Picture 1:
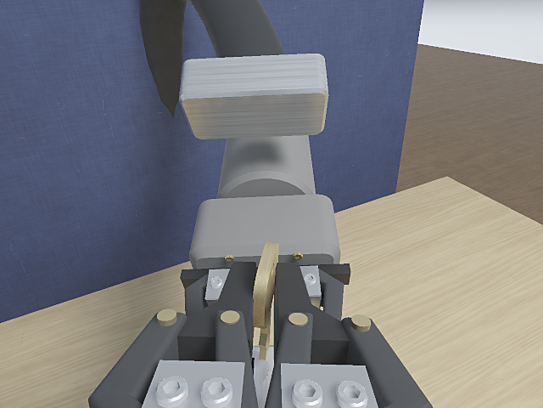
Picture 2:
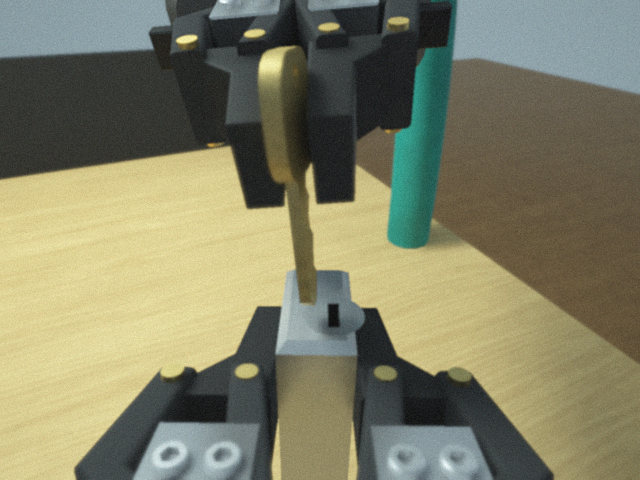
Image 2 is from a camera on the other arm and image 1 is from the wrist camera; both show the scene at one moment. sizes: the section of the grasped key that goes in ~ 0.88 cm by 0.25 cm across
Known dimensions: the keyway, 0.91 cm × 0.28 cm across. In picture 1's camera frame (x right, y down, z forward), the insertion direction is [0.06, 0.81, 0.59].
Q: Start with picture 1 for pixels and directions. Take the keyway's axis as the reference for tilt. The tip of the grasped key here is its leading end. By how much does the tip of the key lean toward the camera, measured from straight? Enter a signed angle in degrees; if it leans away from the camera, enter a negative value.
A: -2°

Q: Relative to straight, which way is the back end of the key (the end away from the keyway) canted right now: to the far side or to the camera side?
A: Camera side

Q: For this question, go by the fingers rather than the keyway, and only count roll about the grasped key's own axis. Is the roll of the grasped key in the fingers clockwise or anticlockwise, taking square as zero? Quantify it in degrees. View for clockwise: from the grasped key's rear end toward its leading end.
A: clockwise, 10°

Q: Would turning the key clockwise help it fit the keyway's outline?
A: No.

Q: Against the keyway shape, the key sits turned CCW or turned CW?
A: CW

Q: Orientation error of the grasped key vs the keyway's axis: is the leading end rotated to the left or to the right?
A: left

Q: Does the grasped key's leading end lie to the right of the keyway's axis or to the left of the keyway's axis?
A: right

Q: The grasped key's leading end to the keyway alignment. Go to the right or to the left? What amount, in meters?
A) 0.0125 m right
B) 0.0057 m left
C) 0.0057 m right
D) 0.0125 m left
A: B
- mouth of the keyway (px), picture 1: (250, 368)
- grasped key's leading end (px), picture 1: (263, 358)
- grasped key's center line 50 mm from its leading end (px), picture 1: (266, 267)
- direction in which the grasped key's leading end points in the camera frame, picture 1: [-0.03, 0.79, 0.61]
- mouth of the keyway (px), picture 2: (333, 315)
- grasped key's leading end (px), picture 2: (310, 302)
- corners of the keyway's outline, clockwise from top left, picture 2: (327, 303), (338, 303), (340, 327), (327, 327)
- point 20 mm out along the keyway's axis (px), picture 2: (336, 242)
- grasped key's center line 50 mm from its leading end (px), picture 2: (285, 73)
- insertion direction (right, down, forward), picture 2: [-0.02, 0.88, 0.48]
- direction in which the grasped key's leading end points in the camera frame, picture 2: [0.08, 0.89, 0.46]
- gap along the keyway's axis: 0.0047 m
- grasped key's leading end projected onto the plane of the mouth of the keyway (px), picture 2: (310, 318)
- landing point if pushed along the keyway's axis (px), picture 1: (264, 365)
